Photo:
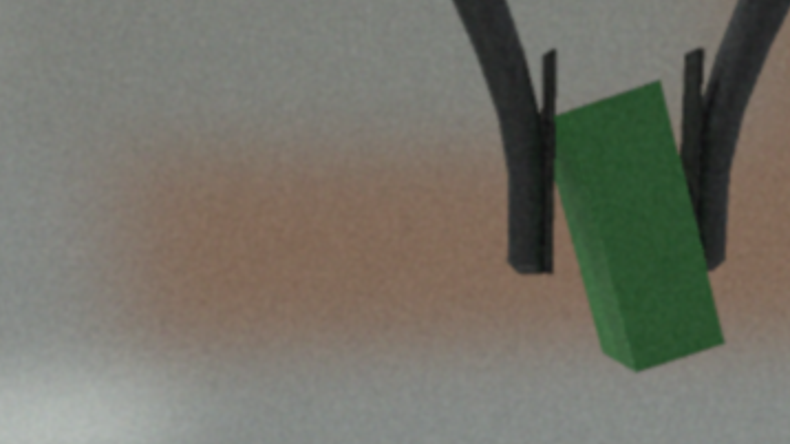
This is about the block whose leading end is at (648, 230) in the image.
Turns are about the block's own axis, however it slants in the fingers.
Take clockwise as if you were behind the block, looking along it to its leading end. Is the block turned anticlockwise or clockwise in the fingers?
clockwise
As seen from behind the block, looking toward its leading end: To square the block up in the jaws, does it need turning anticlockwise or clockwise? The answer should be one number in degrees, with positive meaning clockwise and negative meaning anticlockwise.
-17
